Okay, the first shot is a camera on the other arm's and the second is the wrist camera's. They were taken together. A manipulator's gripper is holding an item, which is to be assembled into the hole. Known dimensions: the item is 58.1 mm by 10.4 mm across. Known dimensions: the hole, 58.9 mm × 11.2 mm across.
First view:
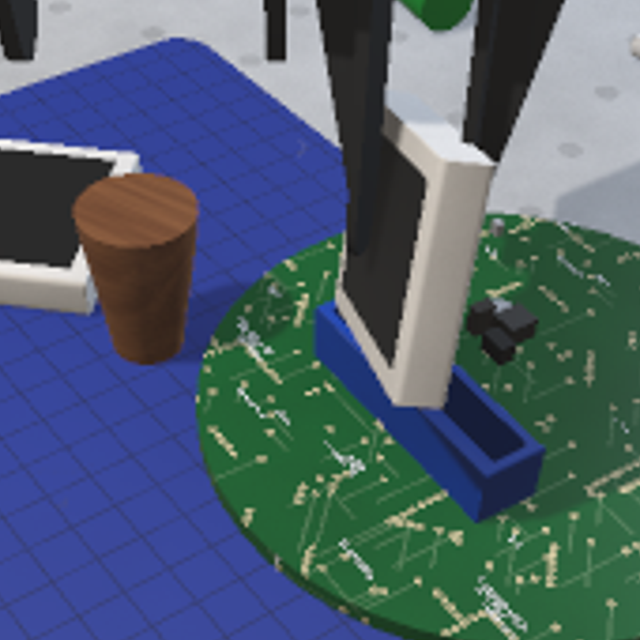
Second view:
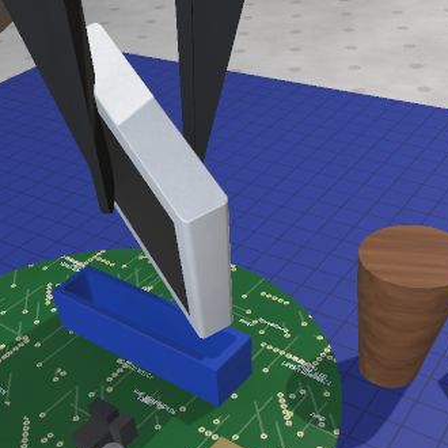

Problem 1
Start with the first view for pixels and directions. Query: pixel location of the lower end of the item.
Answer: (384, 350)

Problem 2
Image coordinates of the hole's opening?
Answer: (425, 373)

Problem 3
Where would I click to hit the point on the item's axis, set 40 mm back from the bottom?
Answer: (419, 158)

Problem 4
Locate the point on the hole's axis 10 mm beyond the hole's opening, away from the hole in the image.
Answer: (429, 339)

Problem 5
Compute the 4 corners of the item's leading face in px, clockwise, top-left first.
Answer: (333, 300), (376, 303), (445, 409), (393, 406)

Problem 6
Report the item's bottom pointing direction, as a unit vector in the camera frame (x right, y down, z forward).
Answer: [-0.14, 0.85, 0.50]

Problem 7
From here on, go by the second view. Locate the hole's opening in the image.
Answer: (145, 311)

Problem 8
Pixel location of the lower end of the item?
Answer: (166, 254)

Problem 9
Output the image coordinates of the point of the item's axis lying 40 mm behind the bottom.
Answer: (143, 140)

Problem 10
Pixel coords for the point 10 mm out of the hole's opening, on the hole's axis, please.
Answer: (139, 282)

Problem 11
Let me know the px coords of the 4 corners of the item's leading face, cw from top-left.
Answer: (105, 192), (136, 177), (234, 322), (201, 340)

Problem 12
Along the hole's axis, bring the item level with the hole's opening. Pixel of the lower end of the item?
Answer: (172, 290)

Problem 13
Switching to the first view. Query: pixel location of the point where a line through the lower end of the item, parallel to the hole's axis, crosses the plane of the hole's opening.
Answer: (380, 392)

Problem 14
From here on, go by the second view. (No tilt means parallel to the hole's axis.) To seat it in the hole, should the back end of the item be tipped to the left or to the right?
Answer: right

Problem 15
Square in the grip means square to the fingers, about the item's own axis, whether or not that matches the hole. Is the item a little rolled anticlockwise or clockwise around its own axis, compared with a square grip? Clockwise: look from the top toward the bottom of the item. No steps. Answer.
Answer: Anticlockwise

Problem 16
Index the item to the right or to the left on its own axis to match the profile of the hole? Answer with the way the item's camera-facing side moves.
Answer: Right

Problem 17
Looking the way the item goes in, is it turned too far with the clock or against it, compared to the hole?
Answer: With it

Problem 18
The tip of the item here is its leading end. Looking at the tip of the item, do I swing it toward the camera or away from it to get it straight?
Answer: Toward

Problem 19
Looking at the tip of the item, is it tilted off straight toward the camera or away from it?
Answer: Away

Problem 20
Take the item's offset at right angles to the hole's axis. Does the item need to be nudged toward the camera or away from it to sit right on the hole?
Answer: Toward it

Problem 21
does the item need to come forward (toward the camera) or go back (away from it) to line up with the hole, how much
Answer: forward, 8 mm

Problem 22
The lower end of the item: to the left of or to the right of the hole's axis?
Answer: Right

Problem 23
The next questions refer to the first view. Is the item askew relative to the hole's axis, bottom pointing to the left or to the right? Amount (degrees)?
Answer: Left, 4°

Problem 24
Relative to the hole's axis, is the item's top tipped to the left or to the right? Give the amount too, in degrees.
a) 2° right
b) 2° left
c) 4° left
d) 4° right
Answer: d
